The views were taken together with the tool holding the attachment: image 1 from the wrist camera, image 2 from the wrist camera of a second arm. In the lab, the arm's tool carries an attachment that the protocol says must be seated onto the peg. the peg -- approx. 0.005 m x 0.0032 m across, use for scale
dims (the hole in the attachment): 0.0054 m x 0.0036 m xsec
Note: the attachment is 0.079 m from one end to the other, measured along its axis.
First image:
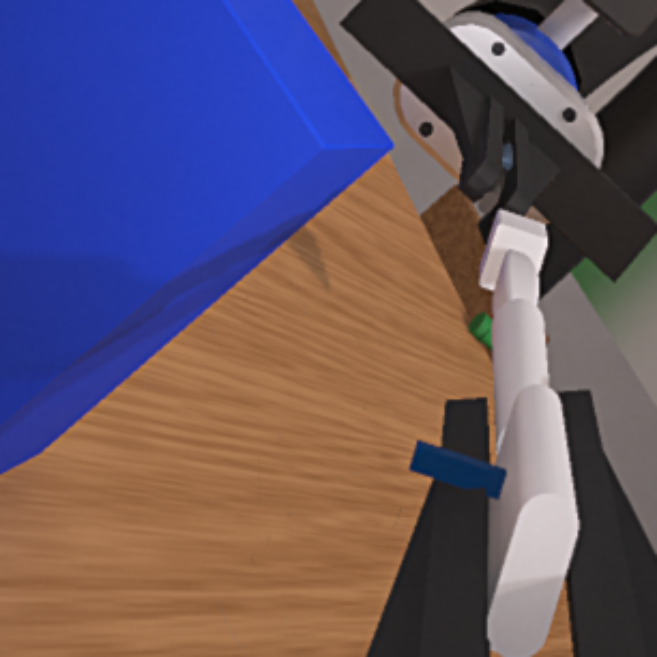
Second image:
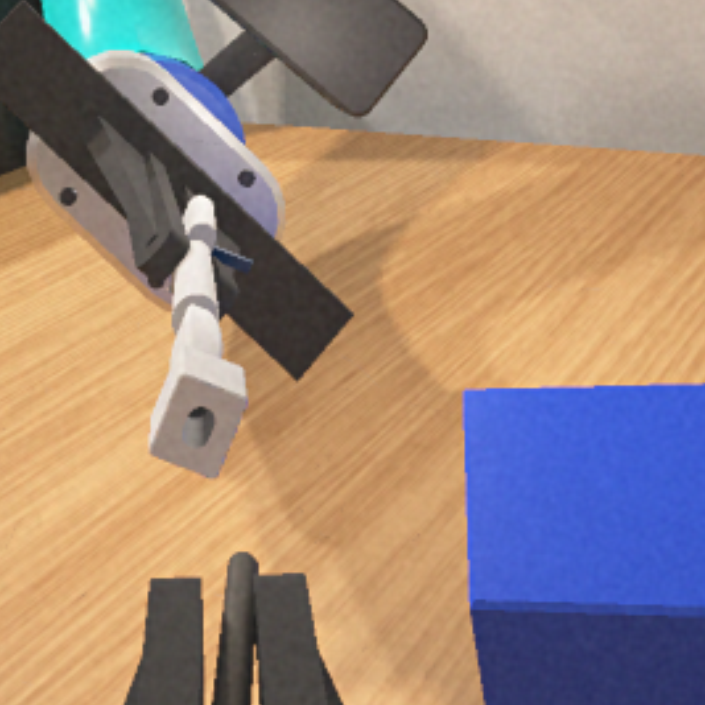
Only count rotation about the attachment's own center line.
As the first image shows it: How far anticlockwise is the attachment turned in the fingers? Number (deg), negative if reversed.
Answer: -21
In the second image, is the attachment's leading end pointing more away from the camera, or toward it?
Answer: Toward
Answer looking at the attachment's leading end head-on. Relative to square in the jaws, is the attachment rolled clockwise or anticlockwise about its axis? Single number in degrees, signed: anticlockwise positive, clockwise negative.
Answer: +21
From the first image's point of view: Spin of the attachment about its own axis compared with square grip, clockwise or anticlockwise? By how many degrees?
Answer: 21° clockwise
